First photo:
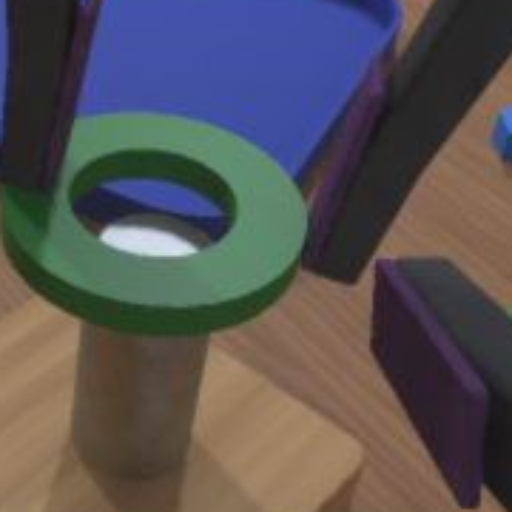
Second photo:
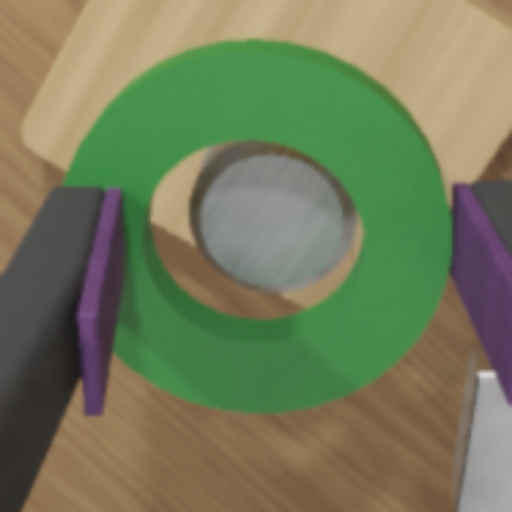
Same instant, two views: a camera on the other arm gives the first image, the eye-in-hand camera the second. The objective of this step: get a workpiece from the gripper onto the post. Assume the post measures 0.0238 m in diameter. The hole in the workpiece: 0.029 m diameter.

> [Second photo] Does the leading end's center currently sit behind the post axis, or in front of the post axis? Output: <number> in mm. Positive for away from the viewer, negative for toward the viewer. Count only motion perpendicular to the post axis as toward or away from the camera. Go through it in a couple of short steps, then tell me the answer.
The second photo: leading end at (256, 224), post at (271, 222)
The first photo: leading end at (148, 230), post at (156, 249)
Let g be the gap along the axis, d the offset away from the second photo's camera, and s the offset to the right in the second photo
s ≈ -2.0 mm
In the second photo it looks 0.6 mm out along the axis: 0.39 g + 0.92 d + 0.01 s = 0.6
In the first photo it looks 3.2 mm out along the axis: 0.76 g - 0.63 d - 0.15 s = 3.2
Solving: g = 3.2 mm, d = -0.7 mm
So: -0.7
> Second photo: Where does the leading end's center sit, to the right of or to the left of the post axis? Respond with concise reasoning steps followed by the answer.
Leading end at (256, 224), post at (271, 222)
Gap along the axis ≈ 3.3 mm
Pushed straight on, it lands at (258, 215)
Its miss has a component of 14.1 px to the left
Scale that way ≈ 7.22 px/mm
Offset = 14.1 / 7.22 = 2.0 mm
So: Left
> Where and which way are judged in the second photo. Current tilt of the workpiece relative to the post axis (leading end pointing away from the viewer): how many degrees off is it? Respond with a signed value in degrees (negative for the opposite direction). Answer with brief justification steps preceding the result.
If it were straight, the workpiece would be seen about 23° from end-on
It's seen about 24° from end-on
Its rear end leans 24 - 23 = 1° away from the viewer, so its leading end points toward the viewer
So: -1
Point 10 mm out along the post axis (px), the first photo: (162, 205)
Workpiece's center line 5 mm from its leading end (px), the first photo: (151, 207)
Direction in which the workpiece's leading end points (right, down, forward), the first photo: [-0.04, 0.81, 0.59]
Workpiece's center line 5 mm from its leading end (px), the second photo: (253, 239)
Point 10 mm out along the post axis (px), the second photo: (266, 252)
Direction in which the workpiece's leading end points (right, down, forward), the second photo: [0.16, -0.27, 0.95]
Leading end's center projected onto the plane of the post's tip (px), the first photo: (146, 244)
